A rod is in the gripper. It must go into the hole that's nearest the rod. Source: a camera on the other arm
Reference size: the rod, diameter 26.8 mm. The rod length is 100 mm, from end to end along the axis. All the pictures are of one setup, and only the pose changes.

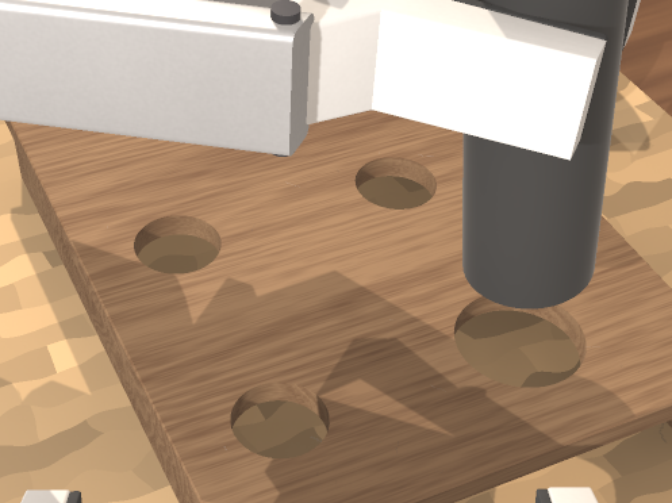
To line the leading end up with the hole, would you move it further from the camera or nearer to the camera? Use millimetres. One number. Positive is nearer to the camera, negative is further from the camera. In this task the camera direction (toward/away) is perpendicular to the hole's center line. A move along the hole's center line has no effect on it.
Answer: -1.6
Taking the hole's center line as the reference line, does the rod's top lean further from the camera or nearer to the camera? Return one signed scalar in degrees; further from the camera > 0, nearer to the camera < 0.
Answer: -2
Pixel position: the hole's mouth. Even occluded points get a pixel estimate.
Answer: (520, 337)

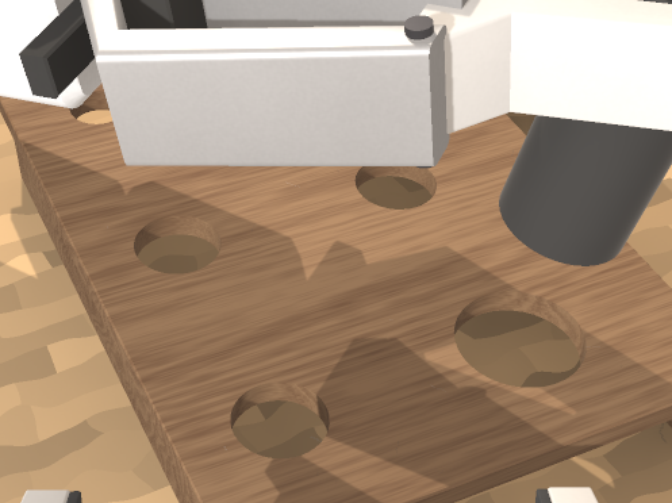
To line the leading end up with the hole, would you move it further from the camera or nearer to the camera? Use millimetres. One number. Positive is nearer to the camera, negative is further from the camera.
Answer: 3.5
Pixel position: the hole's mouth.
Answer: (520, 337)
